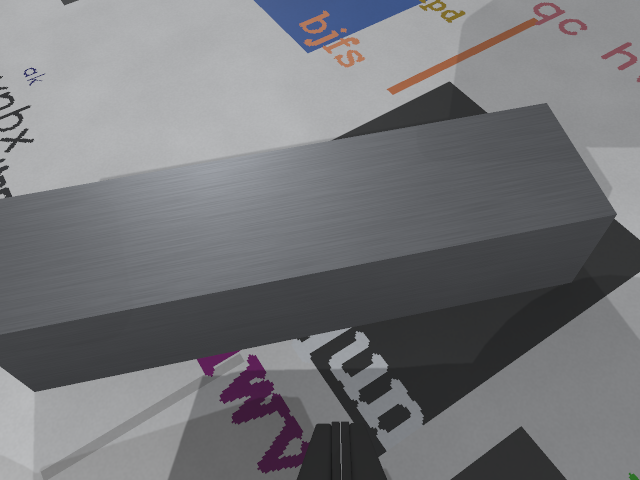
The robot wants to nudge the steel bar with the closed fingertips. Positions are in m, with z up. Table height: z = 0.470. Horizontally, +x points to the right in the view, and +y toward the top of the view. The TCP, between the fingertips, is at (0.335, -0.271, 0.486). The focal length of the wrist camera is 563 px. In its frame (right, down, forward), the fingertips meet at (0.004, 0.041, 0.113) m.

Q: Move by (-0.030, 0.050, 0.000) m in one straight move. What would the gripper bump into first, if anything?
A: The steel bar

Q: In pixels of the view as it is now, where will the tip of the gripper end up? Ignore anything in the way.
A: (217, 239)

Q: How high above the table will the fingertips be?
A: 0.016 m
